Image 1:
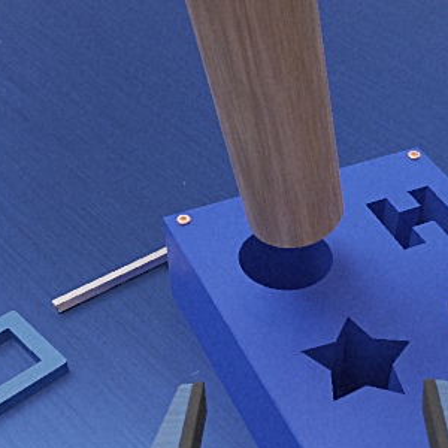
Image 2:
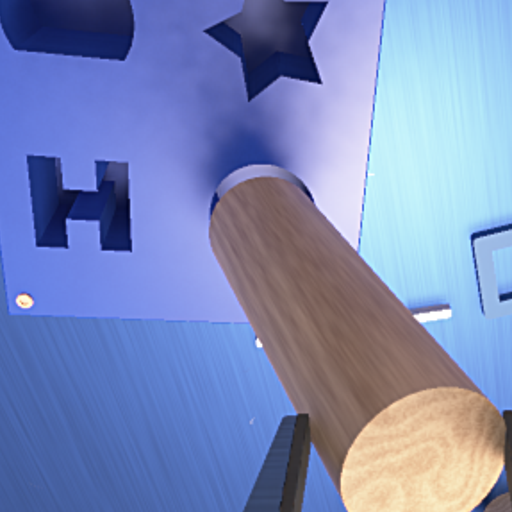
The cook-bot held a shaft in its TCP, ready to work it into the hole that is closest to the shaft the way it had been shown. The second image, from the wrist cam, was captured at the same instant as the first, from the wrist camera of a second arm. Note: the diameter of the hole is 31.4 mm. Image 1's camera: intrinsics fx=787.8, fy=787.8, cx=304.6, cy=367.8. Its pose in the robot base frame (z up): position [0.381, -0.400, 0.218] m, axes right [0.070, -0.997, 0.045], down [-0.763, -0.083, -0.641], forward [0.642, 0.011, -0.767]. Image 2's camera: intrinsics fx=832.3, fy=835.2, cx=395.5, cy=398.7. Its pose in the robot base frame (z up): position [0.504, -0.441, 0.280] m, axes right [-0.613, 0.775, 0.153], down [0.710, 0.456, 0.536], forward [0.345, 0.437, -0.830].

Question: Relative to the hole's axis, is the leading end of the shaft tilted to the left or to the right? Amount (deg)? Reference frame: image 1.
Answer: Right, 10°
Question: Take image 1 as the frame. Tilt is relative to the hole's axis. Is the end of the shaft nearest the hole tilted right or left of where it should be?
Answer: right
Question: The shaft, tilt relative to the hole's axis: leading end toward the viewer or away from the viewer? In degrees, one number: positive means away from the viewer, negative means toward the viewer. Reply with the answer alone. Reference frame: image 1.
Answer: 7
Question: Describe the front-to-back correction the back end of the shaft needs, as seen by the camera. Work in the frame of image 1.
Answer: Leaning away from the camera
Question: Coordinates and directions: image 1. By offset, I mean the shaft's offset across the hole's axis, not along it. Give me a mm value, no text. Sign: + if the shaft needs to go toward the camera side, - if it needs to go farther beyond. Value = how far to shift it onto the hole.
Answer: -3
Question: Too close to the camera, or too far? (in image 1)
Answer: Too close.
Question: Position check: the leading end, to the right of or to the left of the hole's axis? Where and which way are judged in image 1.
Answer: Right
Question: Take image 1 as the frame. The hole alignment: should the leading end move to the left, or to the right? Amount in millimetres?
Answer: Left, 2 mm
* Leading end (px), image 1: (295, 210)
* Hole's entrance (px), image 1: (285, 256)
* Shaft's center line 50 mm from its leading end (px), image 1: (266, 71)
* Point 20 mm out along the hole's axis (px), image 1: (287, 208)
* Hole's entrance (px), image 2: (263, 217)
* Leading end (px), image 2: (264, 231)
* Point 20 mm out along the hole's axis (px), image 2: (265, 243)
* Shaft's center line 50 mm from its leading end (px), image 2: (318, 309)
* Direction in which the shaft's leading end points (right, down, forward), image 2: [-0.36, -0.50, 0.78]
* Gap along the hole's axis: 22 mm
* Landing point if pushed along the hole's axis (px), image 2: (262, 203)
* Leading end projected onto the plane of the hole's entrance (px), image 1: (292, 264)
